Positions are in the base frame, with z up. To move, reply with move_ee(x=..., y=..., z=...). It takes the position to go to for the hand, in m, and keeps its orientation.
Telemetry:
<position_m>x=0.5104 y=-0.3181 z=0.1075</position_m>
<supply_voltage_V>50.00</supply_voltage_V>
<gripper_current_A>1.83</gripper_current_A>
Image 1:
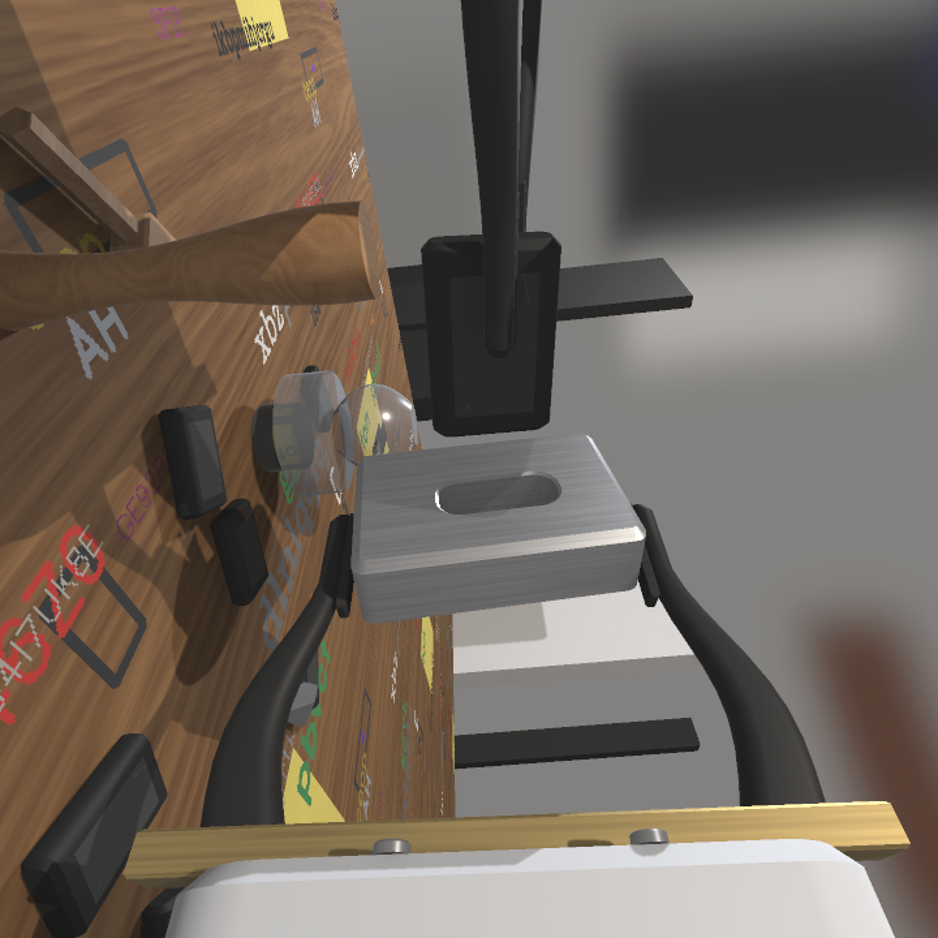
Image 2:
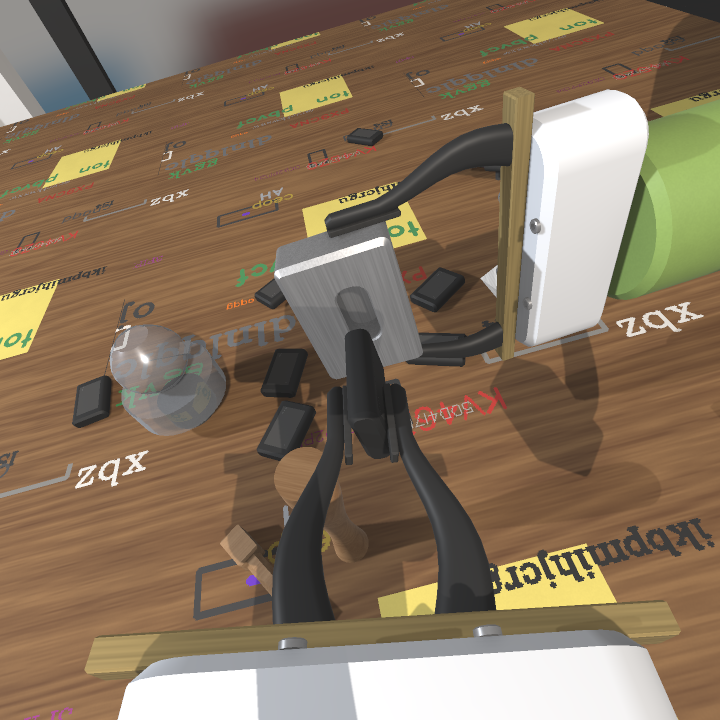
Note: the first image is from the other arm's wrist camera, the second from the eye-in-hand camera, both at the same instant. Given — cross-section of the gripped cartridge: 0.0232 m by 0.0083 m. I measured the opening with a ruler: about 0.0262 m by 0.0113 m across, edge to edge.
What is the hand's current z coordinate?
0.1075 m
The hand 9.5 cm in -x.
move_ee(x=0.4154, y=-0.3181, z=0.1075)
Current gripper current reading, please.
1.83 A
